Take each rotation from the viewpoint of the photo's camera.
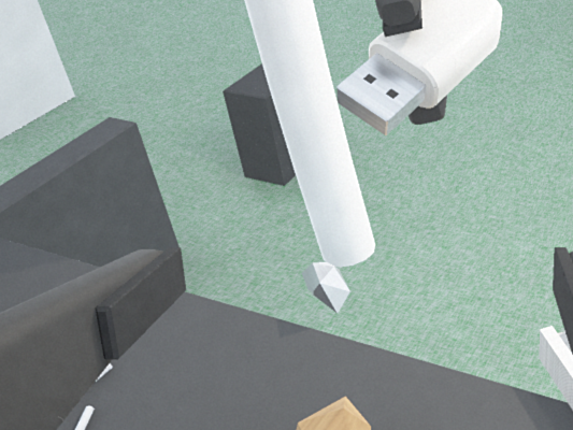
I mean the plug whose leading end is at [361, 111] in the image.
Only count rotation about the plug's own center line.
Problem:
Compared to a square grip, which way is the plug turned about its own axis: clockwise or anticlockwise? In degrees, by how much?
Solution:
26° clockwise

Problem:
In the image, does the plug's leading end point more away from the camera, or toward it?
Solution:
Toward
